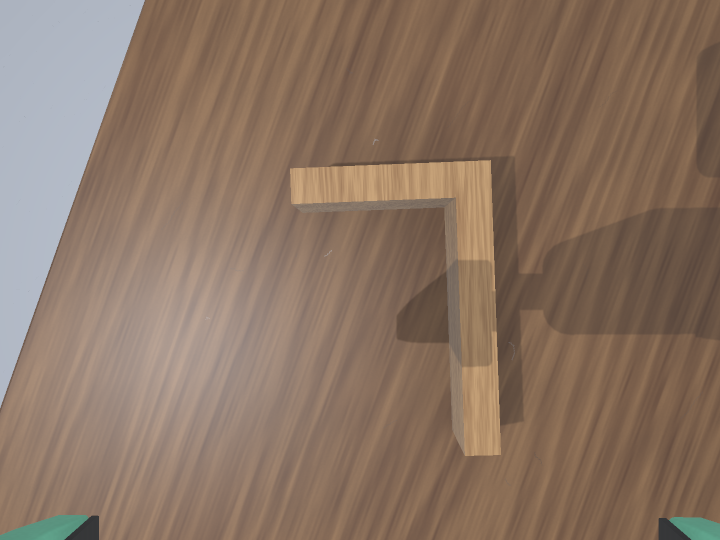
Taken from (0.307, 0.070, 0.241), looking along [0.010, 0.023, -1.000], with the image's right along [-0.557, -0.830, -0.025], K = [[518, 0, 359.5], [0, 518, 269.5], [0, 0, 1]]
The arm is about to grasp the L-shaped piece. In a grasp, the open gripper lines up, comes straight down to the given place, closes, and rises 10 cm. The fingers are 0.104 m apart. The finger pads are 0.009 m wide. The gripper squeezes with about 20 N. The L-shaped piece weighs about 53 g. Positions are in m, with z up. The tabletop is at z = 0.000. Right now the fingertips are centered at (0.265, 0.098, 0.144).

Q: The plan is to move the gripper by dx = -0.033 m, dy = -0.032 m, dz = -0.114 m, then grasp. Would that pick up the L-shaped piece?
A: Yes

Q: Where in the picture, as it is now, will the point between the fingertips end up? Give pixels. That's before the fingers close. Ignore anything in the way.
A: (485, 417)

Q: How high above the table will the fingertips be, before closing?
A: 0.030 m
